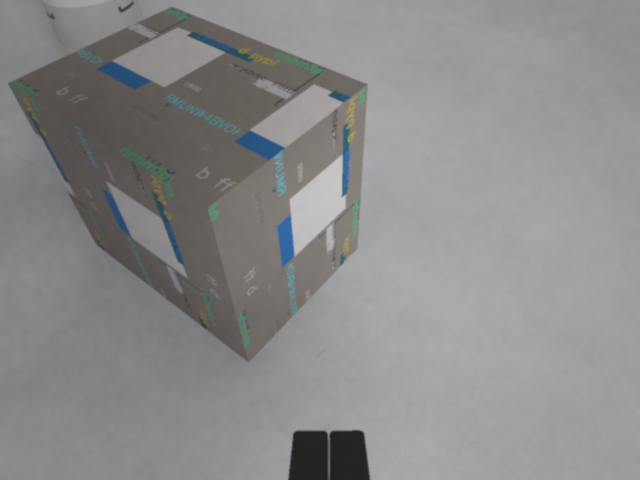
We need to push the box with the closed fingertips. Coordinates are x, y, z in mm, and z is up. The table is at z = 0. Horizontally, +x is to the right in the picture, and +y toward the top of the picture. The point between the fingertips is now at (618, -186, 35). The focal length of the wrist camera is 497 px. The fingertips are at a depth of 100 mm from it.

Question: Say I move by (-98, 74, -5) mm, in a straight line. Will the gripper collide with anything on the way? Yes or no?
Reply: No

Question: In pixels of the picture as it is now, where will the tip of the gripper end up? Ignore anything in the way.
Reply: (10, 207)
